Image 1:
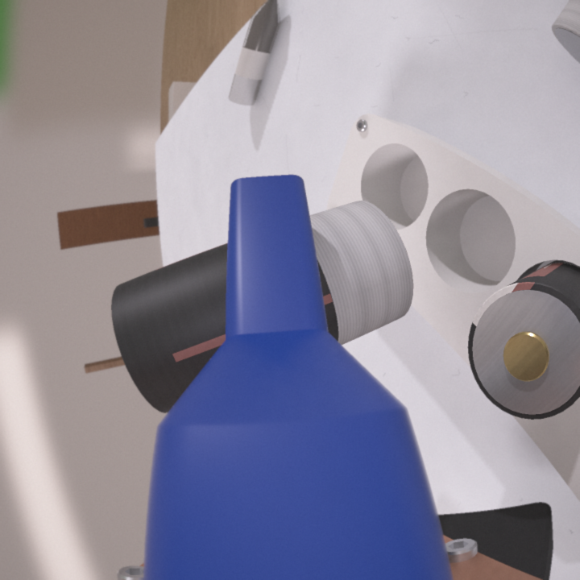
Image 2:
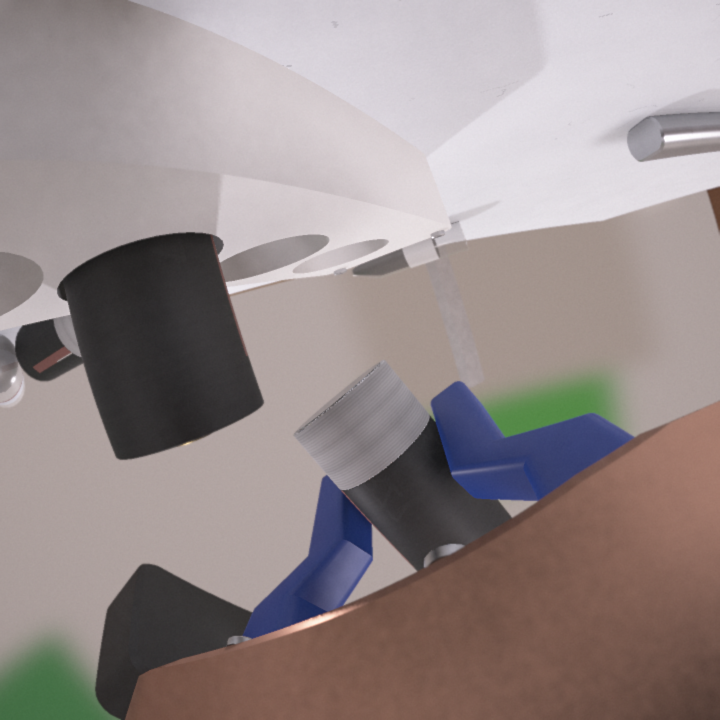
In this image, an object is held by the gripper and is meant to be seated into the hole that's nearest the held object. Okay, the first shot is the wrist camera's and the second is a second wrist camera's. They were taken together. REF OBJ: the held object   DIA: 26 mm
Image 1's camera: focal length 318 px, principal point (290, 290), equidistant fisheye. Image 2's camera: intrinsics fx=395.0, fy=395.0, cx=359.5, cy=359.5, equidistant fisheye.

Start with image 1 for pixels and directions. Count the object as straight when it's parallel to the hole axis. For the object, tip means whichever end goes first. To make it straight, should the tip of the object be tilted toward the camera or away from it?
The tip should be tilted 20° away from the camera.
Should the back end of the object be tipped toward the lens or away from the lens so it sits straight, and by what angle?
Toward the lens, 20°
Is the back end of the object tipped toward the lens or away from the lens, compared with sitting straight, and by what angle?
Away from the lens, 20°
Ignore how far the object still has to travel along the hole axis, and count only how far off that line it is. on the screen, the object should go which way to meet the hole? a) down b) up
b
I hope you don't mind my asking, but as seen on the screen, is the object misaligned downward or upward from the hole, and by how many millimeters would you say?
Downward, 1.5 mm
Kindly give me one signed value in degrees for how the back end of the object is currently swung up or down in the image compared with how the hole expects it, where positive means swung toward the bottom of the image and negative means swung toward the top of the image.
+11°
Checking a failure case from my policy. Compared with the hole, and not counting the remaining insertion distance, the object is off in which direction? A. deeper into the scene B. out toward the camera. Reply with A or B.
A
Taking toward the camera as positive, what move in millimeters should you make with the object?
5.4 mm
